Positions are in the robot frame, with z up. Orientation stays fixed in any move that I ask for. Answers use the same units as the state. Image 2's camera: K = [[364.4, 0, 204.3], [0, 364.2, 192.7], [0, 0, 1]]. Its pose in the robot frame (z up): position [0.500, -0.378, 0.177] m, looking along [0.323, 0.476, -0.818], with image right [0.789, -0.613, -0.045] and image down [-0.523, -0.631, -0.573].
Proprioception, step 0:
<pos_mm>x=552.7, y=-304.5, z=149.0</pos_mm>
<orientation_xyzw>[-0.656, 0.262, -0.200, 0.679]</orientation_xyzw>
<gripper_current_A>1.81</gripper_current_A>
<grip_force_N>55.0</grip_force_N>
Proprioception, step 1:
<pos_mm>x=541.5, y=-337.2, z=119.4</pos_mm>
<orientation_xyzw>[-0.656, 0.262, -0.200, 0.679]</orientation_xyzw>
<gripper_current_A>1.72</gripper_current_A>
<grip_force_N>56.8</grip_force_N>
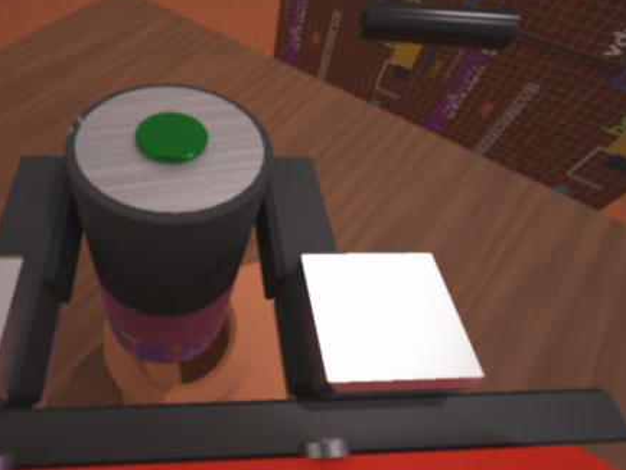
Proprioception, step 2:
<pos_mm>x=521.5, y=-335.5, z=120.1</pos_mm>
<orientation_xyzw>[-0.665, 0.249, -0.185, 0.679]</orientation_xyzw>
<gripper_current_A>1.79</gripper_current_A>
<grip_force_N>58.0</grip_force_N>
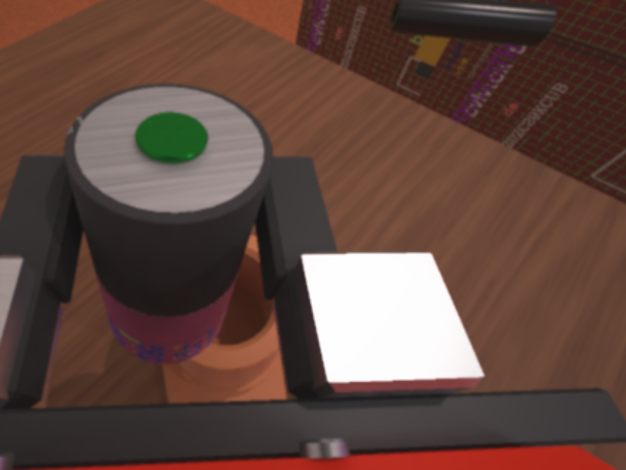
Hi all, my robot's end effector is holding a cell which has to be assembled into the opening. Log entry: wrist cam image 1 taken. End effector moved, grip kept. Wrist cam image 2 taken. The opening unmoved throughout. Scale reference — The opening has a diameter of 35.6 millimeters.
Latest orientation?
[-0.665, 0.249, -0.185, 0.679]
